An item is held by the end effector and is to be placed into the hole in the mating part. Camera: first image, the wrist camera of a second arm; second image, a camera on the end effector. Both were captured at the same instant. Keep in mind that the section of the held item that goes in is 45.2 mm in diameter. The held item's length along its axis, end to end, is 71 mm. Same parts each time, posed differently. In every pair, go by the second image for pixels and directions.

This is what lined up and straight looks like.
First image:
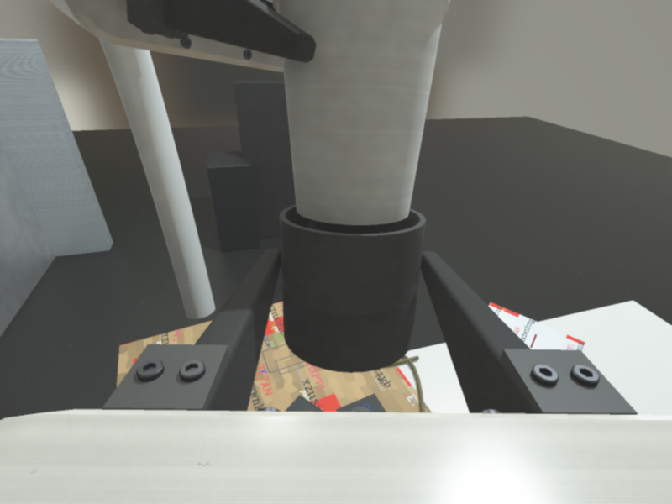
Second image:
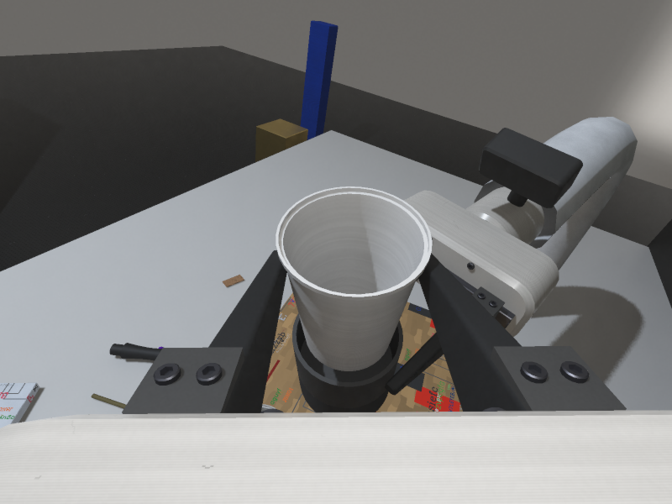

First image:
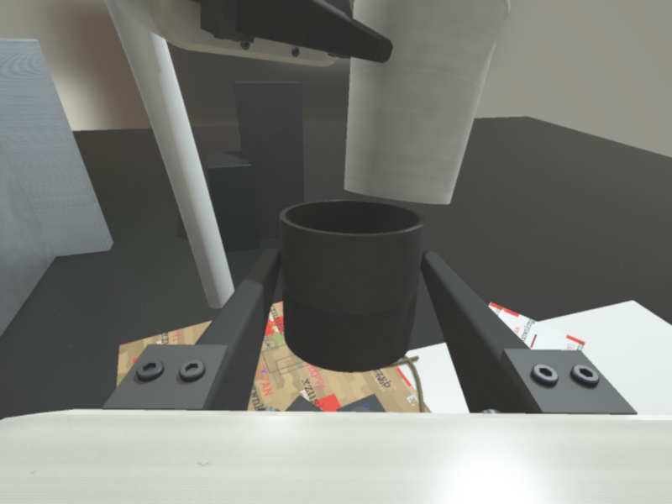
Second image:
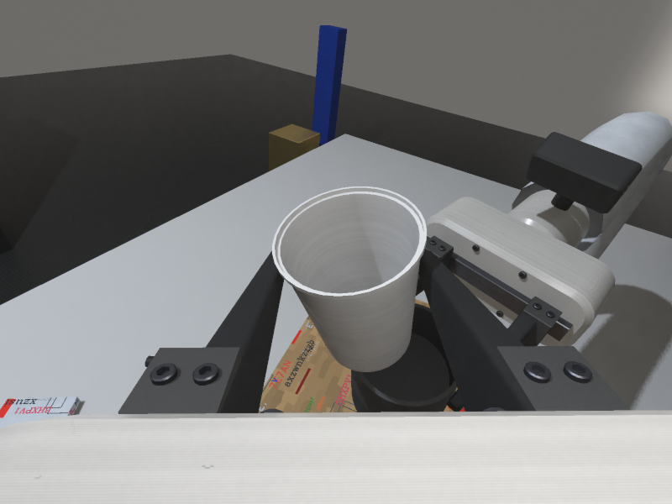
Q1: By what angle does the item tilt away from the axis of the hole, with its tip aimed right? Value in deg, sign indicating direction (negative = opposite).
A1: 8
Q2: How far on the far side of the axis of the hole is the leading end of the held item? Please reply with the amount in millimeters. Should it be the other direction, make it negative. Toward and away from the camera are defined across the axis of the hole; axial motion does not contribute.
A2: 2.5
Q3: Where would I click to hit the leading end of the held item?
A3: (367, 330)
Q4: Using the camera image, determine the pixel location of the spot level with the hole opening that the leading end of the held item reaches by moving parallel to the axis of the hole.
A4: (366, 336)

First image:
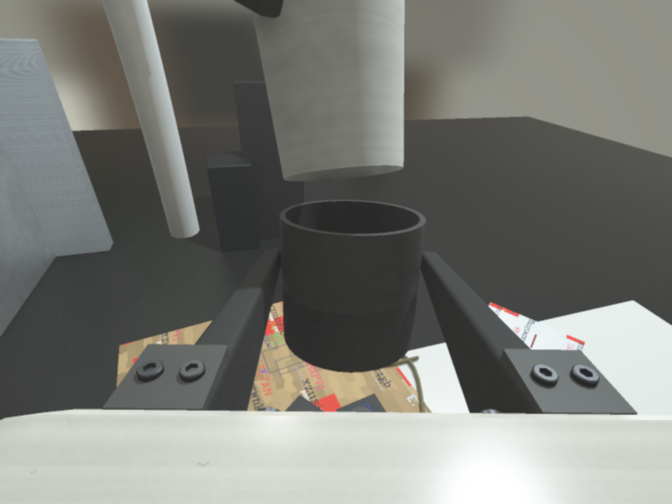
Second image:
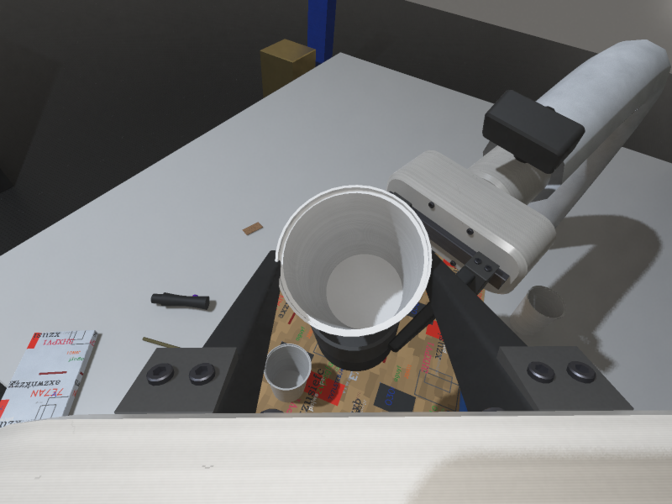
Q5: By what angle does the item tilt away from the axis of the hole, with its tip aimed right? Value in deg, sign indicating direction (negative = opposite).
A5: 4
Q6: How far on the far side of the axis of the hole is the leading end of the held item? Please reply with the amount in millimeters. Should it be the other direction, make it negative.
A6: -0.1
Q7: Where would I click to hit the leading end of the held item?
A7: (363, 290)
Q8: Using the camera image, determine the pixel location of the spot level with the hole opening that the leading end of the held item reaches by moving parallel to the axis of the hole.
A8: (363, 302)

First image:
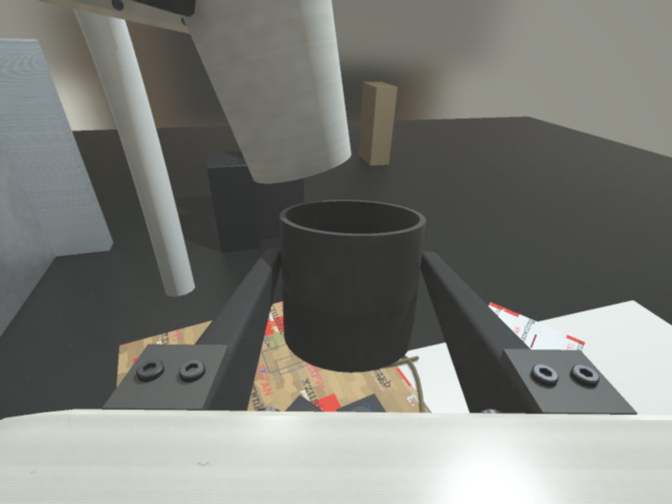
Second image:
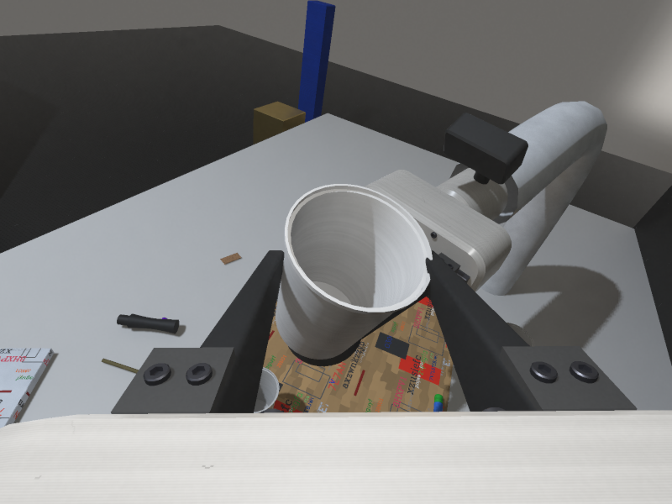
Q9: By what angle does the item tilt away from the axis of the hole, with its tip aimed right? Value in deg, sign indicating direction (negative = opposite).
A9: -15
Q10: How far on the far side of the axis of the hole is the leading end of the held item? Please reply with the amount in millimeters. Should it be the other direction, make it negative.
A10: -31.3
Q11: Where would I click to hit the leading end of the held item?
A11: (317, 317)
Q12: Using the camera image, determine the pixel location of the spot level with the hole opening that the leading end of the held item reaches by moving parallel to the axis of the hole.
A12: (318, 332)

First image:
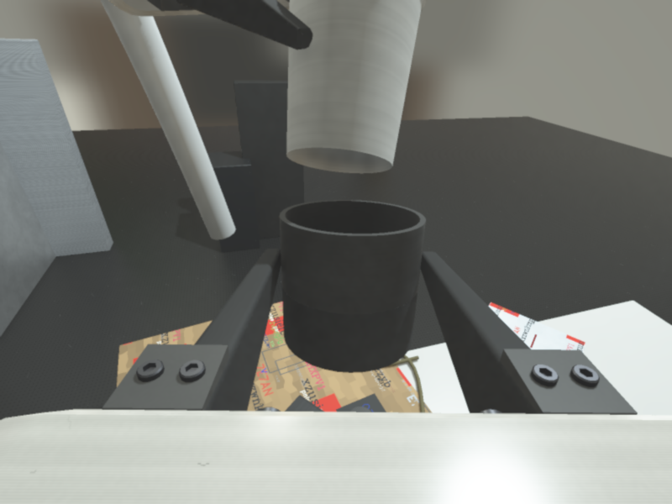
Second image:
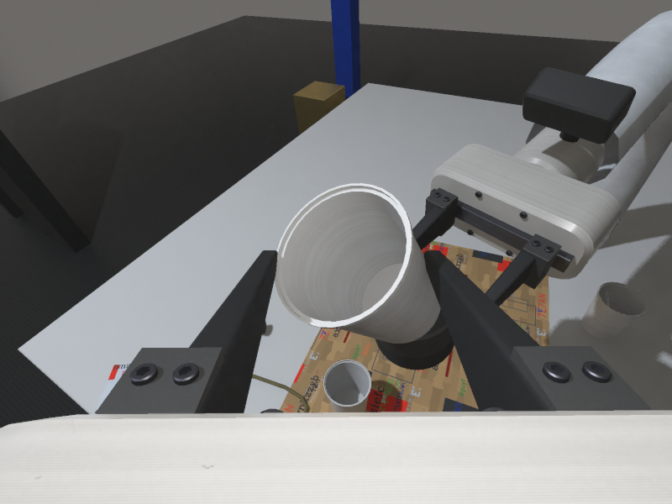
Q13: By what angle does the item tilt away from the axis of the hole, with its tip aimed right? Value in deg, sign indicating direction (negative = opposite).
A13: 16
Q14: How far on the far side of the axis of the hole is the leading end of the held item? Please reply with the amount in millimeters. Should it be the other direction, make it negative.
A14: -13.9
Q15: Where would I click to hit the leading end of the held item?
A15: (399, 301)
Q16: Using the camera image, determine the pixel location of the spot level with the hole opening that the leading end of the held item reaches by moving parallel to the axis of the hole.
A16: (401, 316)
